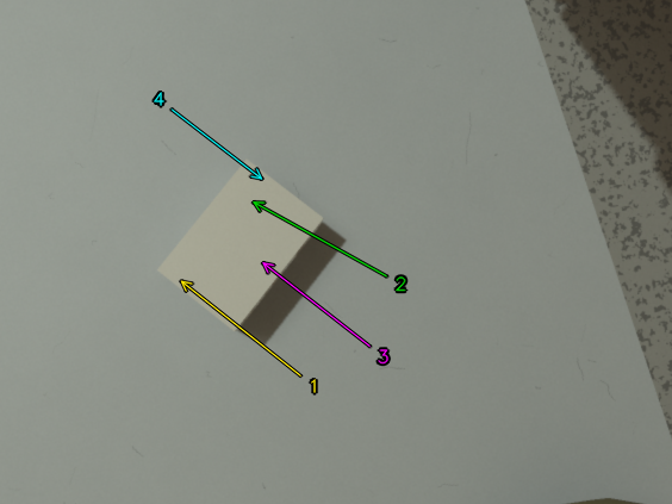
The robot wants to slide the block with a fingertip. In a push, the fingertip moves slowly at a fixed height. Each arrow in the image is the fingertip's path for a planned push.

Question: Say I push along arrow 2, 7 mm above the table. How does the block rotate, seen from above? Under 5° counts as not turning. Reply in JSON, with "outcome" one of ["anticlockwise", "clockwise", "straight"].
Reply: {"outcome": "anticlockwise"}

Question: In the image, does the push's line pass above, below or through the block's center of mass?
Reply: Above it

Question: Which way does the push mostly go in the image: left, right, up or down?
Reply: left

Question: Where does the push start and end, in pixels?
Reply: From (386, 276) to (253, 202)
